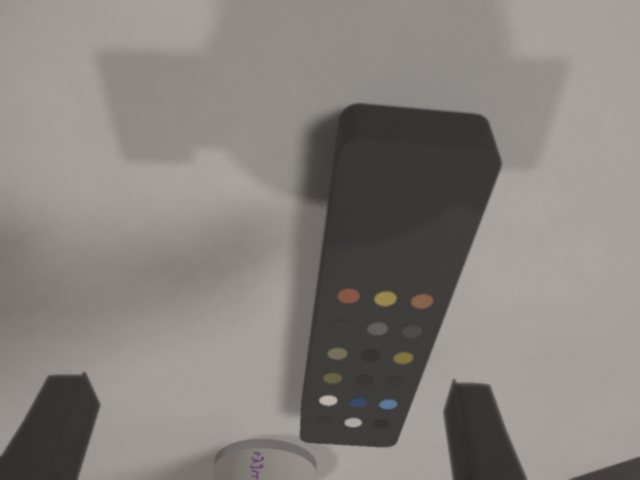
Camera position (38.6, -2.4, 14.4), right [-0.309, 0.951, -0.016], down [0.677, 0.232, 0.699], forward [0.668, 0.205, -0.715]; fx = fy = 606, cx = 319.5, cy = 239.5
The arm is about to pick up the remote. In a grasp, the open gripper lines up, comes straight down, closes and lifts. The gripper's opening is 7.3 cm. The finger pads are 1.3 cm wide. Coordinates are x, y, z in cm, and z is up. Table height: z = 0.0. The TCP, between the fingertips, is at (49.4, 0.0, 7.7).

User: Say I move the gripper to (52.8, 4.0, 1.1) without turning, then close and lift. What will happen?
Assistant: It's held firmly, and lifts cleanly.

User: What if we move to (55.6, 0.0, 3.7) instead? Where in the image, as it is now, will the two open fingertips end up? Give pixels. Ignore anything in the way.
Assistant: (118, 376) and (344, 381)
